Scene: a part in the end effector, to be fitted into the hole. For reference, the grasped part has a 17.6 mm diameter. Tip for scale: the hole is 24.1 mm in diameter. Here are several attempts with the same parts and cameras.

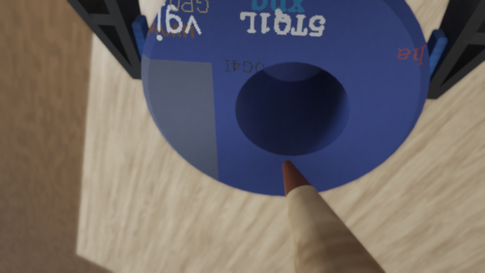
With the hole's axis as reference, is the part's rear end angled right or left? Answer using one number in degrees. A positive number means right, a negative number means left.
21
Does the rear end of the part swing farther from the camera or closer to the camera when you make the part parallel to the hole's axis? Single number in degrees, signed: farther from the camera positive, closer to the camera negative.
-9
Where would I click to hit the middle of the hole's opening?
(291, 113)

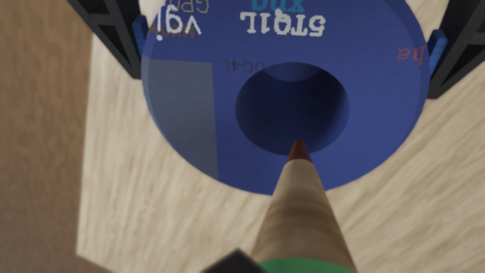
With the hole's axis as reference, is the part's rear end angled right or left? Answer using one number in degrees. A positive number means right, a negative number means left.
0
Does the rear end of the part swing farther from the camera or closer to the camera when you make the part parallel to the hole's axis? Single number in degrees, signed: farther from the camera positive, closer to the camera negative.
0
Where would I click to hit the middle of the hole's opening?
(291, 113)

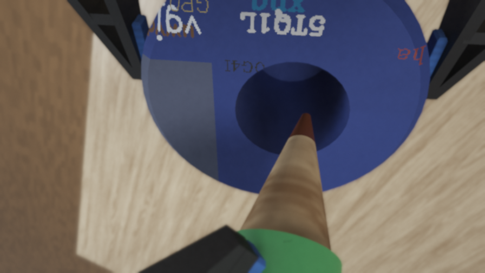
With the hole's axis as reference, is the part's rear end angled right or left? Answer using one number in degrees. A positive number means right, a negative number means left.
-8
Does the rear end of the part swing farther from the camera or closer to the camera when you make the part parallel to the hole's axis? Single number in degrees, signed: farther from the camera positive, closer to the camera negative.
-12
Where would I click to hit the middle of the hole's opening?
(291, 113)

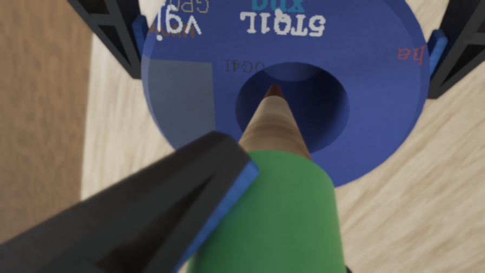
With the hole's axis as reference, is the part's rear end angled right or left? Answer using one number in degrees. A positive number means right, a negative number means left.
1
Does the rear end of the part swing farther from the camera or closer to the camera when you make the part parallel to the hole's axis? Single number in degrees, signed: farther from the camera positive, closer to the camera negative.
-1
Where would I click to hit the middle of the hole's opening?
(291, 113)

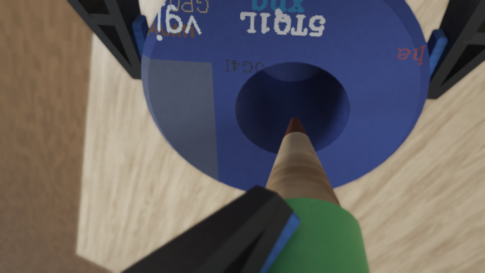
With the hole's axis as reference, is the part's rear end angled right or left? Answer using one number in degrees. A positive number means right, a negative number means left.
2
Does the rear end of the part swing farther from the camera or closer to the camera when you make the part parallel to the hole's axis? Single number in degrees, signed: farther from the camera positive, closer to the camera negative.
-1
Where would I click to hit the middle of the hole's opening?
(291, 113)

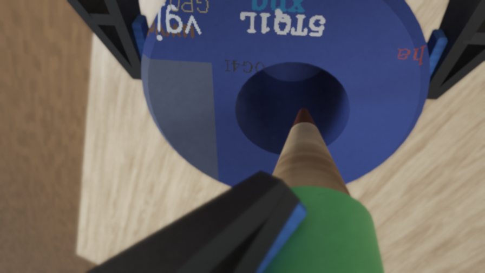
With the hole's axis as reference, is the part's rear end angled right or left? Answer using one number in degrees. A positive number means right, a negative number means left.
0
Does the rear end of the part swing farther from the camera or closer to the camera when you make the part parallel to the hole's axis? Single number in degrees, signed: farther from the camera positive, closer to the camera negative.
0
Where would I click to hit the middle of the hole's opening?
(291, 113)

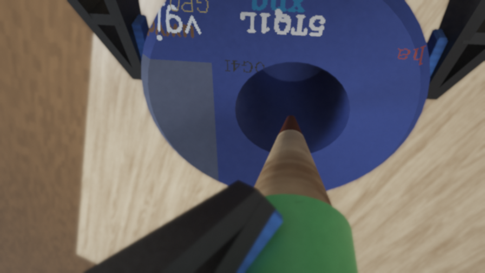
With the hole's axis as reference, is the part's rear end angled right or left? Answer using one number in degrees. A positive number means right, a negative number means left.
0
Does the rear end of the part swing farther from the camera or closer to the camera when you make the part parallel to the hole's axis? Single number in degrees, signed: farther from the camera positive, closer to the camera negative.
0
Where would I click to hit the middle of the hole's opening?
(291, 113)

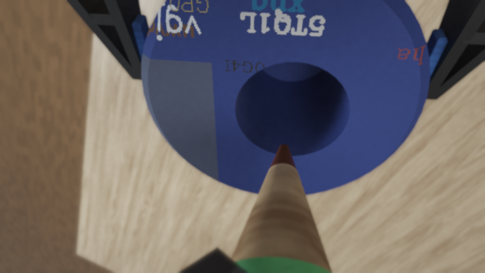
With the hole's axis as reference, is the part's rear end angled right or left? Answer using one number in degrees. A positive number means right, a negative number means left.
0
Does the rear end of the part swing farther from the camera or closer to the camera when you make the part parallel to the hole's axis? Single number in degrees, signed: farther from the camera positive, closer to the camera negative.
0
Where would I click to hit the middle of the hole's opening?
(291, 113)
